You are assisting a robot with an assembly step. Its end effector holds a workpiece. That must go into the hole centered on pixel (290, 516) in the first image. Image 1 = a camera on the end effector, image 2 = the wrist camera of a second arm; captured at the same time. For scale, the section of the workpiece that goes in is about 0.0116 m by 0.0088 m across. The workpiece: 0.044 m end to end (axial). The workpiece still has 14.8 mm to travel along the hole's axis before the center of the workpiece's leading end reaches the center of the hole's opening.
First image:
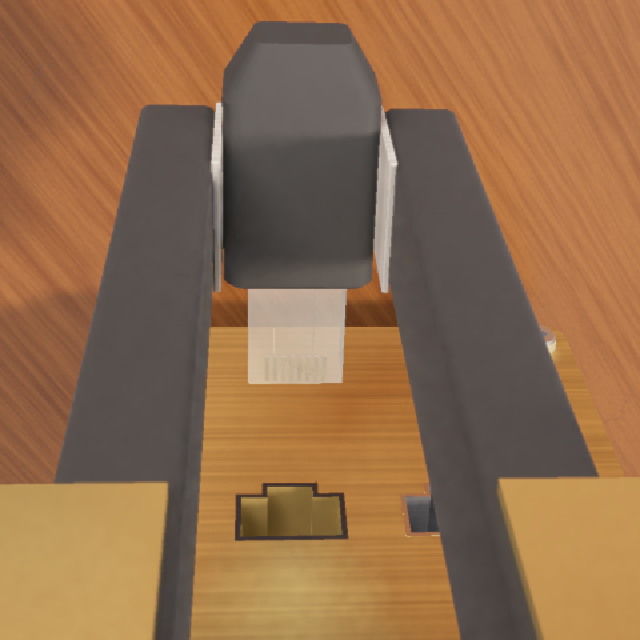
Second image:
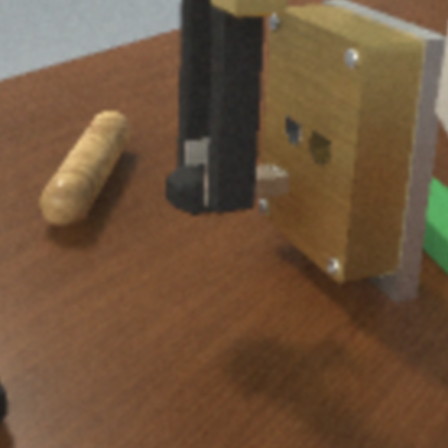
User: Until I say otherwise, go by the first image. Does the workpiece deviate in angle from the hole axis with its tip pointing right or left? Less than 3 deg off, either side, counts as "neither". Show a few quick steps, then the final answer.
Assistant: Tip at [294, 369]
30 mm back along its center line: [299, 148]
If it were straight, that would be at [298, 148]
The difference has a component of 0.8 px right
At about 8.77 px/mm, that's 0.8 / 8.77 = 0.1 mm
Its rear end leans asin(0.1 / 30) = 0° that way
=> neither
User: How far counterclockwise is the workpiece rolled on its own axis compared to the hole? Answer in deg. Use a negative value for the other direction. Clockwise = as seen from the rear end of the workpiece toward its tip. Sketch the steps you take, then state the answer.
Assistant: Across its tip, its midline runs from [248, 369] to [340, 369]
Matched to the hole, that would run from [248, 369] to [340, 369]
So it's rolled about 0°
=> 0
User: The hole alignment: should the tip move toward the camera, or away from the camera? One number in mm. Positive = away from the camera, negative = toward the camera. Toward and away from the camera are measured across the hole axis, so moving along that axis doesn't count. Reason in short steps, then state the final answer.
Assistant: The first image: tip at [294, 369], hole at [290, 516]
The second image: tip at [281, 178], hole at [319, 146]
Let g be the gap along the axis, d the offset away from the first image's camera, and s the offset to the right in the first image
s ≈ 0.1 mm
In the first image it looks 18.2 mm out along the axis: 0.77 g + 0.64 d = 18.2
In the second image it looks 9.6 mm across the axis (down is positive): 0.91 d - 0.41 s = 9.6
Solving: g = 14.8 mm, d = 10.6 mm
=> -10.6
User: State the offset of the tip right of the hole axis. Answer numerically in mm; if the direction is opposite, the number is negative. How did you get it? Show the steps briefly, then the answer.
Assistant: Tip at [294, 369], hole at [290, 516]
Gap along the axis ≈ 14.8 mm
Pushed straight in, it lands at [292, 463]
Its miss has a component of 0.7 px right
Scale that way ≈ 7.82 px/mm
Offset = 0.7 / 7.82 = 0.1 mm
=> 0.1
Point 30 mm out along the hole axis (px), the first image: [294, 307]
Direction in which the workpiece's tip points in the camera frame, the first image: [-0.05, 0.88, 0.48]
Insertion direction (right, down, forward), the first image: [-0.04, 0.88, 0.48]
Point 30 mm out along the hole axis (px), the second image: [246, 155]
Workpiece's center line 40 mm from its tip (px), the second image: [180, 191]
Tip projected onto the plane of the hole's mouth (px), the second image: [317, 173]
